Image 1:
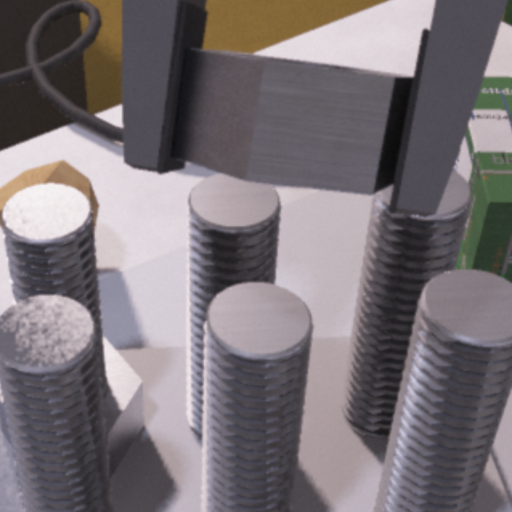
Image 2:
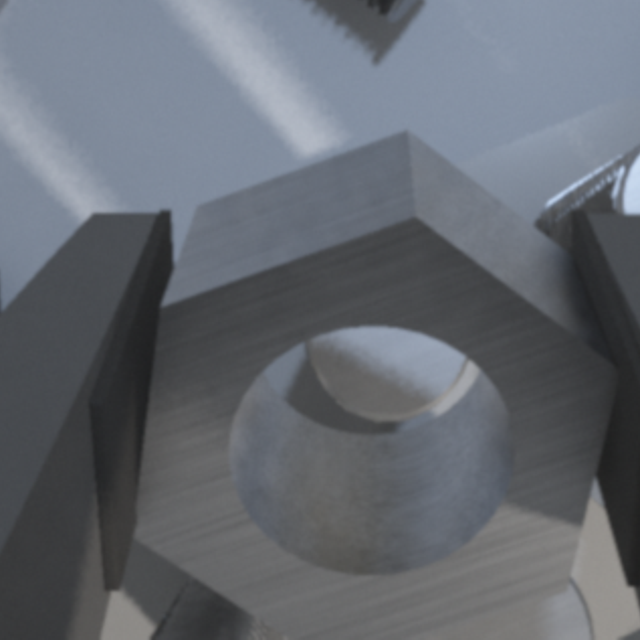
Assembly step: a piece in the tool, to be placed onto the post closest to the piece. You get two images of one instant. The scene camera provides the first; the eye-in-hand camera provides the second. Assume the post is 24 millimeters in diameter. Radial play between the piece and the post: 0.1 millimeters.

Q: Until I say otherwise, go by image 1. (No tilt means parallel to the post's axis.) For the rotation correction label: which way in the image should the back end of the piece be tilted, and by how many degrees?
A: Left, 5°
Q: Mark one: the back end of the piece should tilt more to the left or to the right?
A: left
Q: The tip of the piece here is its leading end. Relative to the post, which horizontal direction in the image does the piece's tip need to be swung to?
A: Right
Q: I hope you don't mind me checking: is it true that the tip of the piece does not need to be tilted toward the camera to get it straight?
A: Yes
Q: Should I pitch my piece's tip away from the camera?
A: Yes.
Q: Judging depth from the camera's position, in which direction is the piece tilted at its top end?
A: Away from the camera's position
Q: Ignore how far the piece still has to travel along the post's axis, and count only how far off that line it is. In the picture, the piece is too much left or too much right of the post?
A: Too much right
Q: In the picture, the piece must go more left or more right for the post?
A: More left
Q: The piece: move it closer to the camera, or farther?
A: Farther
